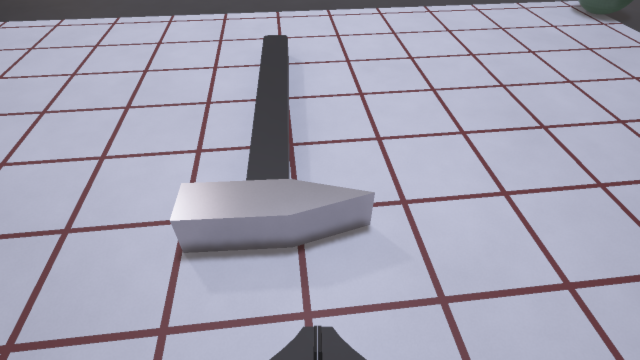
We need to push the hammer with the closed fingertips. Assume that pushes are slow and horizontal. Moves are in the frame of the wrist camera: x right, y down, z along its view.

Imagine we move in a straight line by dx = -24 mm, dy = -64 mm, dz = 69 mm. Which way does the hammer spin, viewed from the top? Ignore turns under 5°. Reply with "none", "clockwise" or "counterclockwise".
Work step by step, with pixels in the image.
The push goes from (317, 343) to (273, 163).
In the image, it goes mostly up.
The center of mass is at (262, 195). Projected to the push's height, it's at (261, 188).
The push's line passes right of the center of mass.
Pushing up, right of the center of mass, turns it counterclockwise.
Answer: counterclockwise
